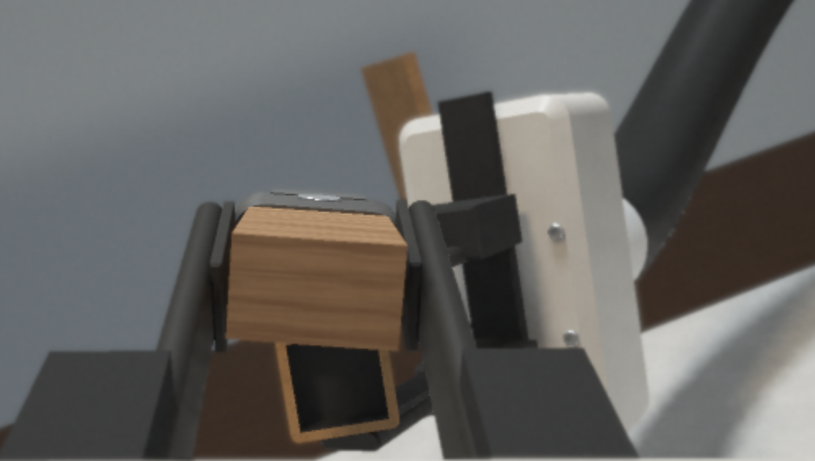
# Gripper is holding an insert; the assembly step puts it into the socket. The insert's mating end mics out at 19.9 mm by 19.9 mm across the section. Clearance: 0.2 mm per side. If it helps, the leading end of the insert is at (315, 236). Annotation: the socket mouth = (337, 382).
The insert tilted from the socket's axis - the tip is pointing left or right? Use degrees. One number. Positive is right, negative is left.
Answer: -1
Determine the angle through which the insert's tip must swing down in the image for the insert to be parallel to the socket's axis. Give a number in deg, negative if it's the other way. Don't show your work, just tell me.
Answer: 4
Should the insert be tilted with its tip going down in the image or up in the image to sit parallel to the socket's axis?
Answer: down
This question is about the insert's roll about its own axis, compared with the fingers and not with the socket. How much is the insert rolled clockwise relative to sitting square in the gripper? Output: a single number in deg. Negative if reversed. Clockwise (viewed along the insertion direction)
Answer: 4
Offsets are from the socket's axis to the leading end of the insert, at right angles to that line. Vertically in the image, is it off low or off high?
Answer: High
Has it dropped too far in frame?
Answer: No
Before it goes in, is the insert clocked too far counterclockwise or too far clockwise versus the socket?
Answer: clockwise
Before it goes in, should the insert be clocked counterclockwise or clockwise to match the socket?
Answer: counterclockwise
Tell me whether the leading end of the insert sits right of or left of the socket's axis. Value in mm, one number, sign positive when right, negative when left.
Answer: -4.9
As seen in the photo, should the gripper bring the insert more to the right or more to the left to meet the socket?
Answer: It should bring it more to the right.
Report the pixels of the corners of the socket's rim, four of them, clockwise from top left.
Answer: (285, 345), (375, 330), (389, 418), (300, 432)
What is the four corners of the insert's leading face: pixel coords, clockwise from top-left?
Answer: (275, 190), (362, 196), (355, 281), (269, 275)
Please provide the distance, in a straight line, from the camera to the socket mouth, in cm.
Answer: 21.1 cm
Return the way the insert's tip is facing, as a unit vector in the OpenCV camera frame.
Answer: [0.00, -0.15, 0.99]
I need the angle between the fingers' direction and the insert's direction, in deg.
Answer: 16°
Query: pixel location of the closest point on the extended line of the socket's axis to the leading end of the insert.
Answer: (337, 384)
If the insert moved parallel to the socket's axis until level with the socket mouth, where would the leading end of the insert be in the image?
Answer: (315, 235)
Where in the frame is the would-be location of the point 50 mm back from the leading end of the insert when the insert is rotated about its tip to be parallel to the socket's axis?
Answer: (311, 256)
